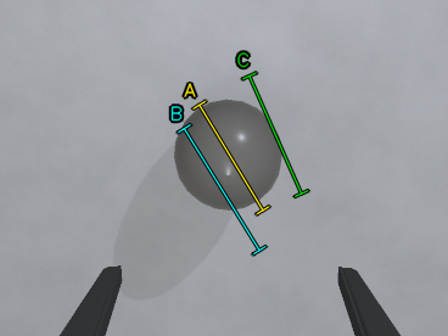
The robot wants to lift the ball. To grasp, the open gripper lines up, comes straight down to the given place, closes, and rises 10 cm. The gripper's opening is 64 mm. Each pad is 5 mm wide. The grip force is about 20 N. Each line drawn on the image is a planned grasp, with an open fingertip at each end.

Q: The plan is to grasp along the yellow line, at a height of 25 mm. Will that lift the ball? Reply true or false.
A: true
